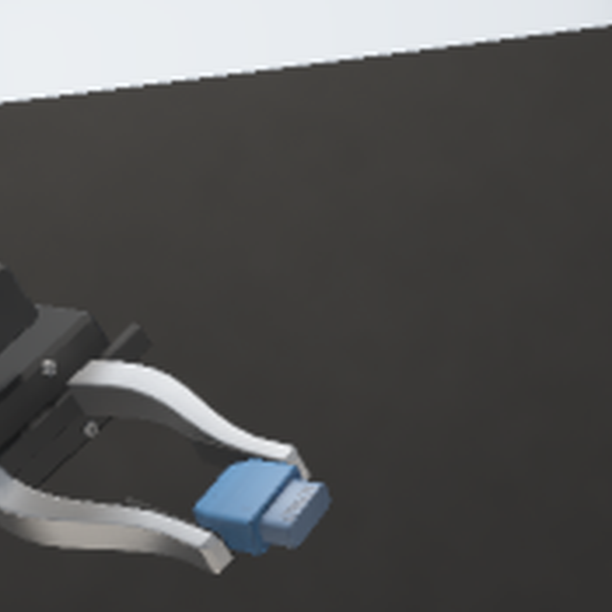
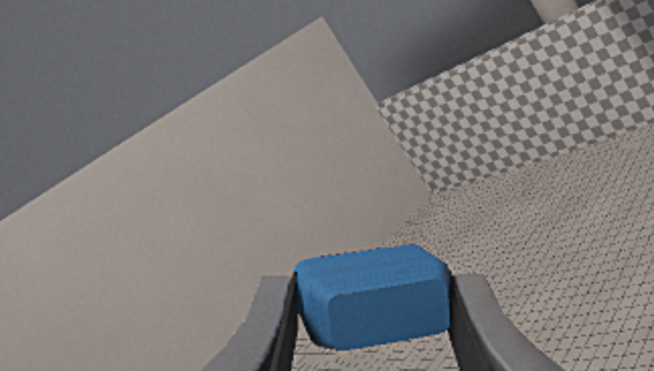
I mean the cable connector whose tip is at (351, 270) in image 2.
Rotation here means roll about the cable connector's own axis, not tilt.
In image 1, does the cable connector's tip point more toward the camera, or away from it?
Toward

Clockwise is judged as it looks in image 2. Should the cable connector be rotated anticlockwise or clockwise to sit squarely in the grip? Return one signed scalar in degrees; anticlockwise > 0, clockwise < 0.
-6
